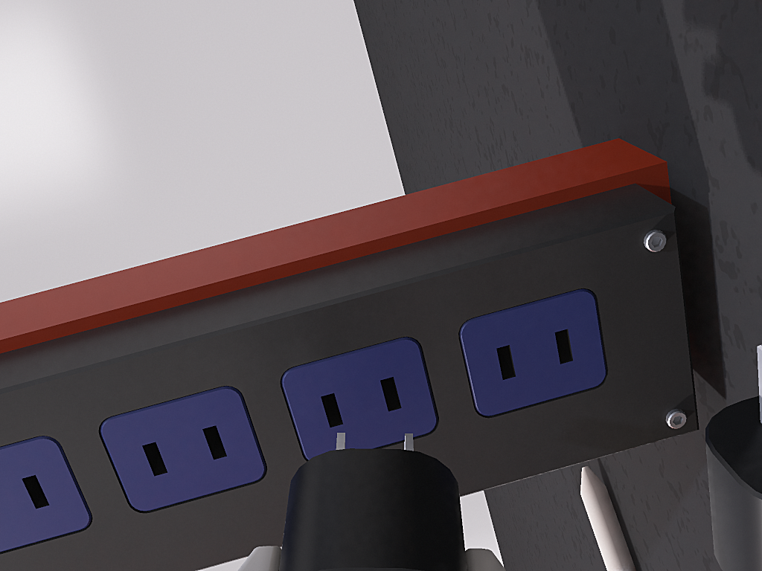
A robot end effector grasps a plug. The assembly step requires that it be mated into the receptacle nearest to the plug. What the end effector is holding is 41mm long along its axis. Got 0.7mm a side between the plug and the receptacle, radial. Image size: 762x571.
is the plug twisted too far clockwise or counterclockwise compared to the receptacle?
clockwise
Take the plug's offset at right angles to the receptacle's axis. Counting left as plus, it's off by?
-0.7 mm
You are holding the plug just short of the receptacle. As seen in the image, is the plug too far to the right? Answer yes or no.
Yes
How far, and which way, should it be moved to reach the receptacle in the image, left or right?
0.7 mm left
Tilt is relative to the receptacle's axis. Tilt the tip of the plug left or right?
Left
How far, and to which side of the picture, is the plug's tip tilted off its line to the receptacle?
10° to the right
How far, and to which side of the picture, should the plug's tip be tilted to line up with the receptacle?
10° to the left
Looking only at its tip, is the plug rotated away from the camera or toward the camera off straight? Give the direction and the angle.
Toward the camera, 9°
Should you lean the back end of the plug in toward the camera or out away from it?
toward
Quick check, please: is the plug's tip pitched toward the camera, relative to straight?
Yes
